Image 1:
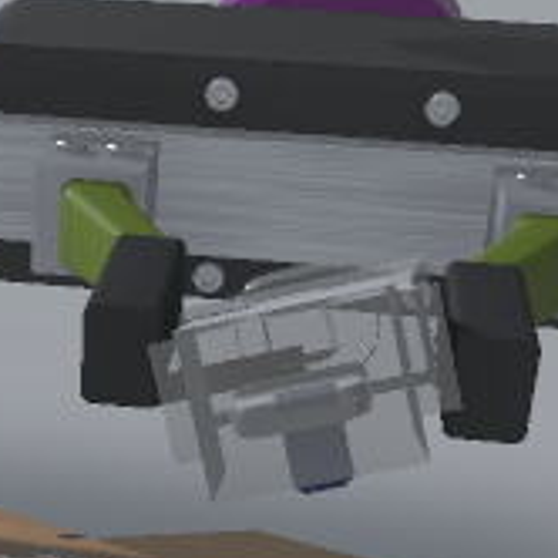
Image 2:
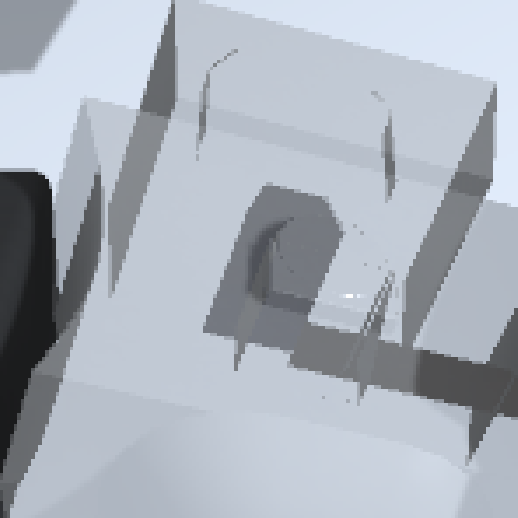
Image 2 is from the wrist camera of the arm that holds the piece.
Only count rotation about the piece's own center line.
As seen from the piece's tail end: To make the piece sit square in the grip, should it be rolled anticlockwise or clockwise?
Anticlockwise
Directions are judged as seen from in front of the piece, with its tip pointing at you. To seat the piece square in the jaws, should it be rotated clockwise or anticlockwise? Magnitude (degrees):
Clockwise, 18 degrees
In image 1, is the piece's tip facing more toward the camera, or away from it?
Toward
